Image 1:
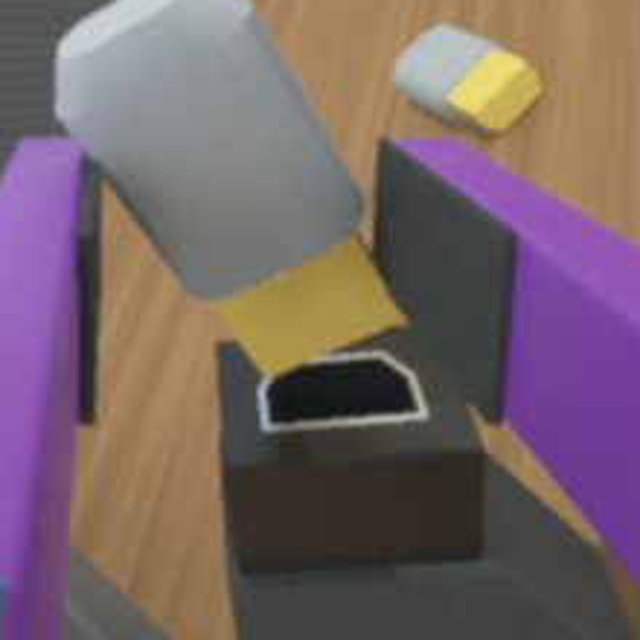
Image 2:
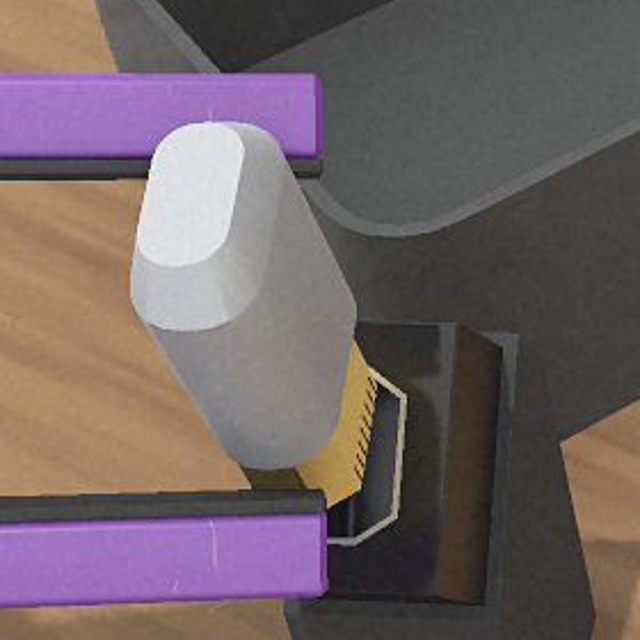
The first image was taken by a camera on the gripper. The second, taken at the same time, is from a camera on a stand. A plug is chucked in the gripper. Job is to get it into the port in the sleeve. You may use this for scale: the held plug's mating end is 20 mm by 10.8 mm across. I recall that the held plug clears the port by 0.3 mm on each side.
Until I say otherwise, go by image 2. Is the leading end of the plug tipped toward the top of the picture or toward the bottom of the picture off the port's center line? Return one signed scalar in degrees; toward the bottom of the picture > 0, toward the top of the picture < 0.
21.0
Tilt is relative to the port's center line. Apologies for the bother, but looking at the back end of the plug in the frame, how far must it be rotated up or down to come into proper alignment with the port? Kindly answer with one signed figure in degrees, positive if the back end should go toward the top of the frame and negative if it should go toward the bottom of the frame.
-21.0°
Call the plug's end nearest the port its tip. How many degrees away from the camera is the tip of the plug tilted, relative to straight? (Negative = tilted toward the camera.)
-7.6°
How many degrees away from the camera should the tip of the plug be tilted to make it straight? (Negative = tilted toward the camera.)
7.6°
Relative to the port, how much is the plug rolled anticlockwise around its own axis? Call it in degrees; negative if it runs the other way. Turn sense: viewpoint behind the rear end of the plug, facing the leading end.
2.5
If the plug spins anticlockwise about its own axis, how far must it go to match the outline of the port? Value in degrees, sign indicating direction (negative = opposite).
-2.5
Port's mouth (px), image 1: (337, 389)
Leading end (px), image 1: (326, 323)
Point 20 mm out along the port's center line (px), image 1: (330, 280)
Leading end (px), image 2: (325, 438)
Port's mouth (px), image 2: (350, 454)
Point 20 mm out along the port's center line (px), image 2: (300, 437)
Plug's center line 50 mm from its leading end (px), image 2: (200, 212)
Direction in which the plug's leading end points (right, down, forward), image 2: [0.07, 0.53, 0.85]
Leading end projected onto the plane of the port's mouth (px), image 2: (354, 448)
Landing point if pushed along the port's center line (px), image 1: (331, 387)
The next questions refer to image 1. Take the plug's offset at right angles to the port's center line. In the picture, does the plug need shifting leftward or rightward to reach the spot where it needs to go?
It needs shifting rightward.
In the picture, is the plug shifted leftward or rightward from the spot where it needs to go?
It's shifted leftward.
